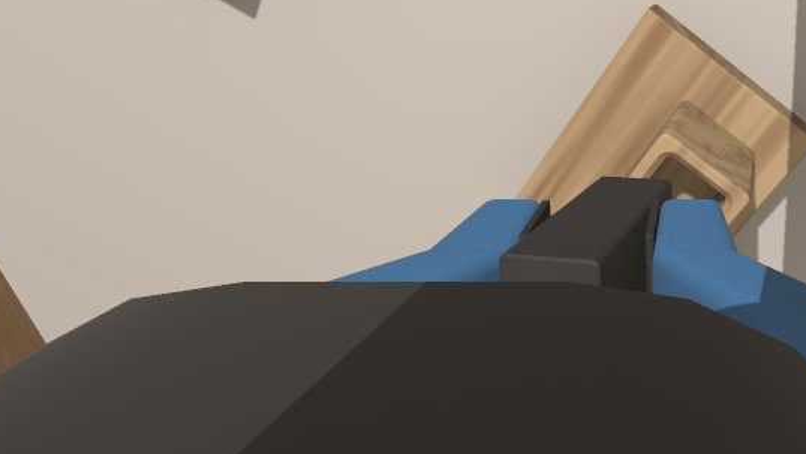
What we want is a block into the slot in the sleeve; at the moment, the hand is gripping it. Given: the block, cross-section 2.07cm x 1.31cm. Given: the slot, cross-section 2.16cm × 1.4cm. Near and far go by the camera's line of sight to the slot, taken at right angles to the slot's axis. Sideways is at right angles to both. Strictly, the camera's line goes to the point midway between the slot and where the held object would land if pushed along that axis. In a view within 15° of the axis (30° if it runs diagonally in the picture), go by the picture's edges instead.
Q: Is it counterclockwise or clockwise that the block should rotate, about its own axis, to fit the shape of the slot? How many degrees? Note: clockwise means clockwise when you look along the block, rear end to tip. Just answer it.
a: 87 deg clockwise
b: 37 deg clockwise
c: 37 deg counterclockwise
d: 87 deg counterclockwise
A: b

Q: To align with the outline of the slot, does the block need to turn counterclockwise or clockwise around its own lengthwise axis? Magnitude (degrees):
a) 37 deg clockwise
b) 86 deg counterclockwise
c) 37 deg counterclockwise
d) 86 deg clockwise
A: a

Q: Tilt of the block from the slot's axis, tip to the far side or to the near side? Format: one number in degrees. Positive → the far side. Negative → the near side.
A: 1

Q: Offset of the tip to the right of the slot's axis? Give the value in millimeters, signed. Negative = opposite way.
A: -4

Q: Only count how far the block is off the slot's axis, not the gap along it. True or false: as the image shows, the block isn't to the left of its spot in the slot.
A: False

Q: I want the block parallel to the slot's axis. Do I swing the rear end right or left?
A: Right

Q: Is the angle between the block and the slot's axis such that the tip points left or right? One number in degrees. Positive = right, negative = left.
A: 6

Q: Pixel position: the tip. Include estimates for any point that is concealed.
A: (636, 233)

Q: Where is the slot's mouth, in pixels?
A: (664, 220)

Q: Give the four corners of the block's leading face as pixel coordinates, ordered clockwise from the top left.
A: (601, 177), (669, 181), (670, 287), (605, 281)

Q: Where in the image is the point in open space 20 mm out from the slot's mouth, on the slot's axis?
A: (645, 265)

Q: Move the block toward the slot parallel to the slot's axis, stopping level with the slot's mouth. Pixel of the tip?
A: (644, 218)
